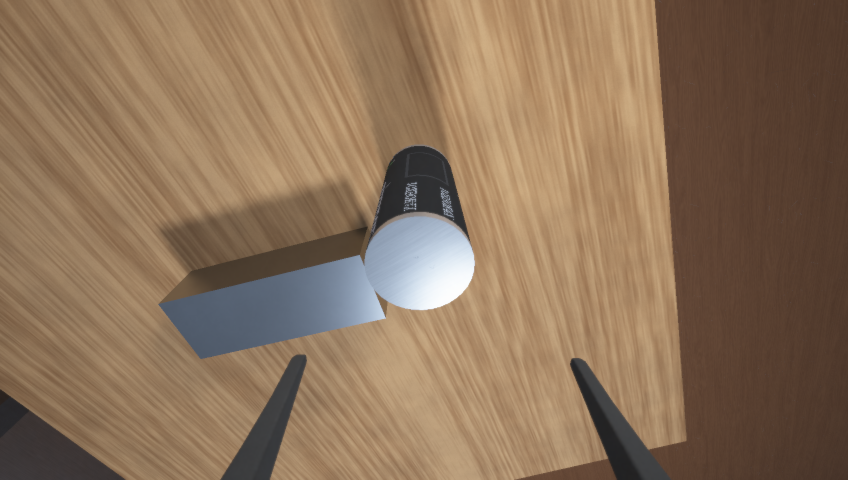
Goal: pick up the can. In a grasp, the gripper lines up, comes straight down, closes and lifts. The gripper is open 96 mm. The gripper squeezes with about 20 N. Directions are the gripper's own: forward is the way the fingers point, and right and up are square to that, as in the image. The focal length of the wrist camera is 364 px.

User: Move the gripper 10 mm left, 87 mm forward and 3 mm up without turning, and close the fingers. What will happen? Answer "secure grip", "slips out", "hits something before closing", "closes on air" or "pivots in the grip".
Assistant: secure grip

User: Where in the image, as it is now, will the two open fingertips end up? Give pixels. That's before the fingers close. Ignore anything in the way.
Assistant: (330, 237) and (499, 241)
